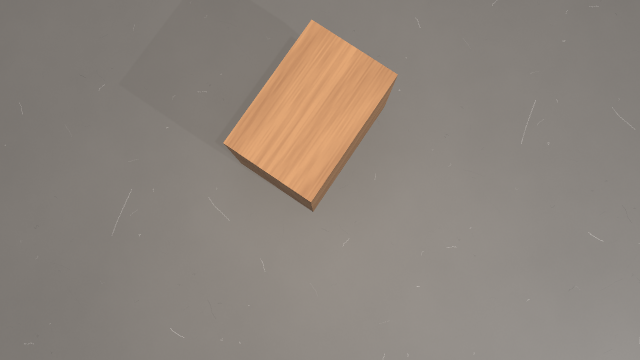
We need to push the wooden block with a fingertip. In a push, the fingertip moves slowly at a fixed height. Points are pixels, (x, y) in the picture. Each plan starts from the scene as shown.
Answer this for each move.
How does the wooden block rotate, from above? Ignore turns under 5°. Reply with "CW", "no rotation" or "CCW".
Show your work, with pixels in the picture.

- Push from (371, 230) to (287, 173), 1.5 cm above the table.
Center of mass: (312, 123)
Looking along the push, its line passes 2.7 cm left of the center of mass.
Pushing on the left turns it clockwise.
Answer: CW

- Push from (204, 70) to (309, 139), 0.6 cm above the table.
Center of mass: (312, 123)
Looking along the push, its line passes 0.5 cm right of the center of mass.
Pushing on the right turns it counterclockwise.
Answer: CCW
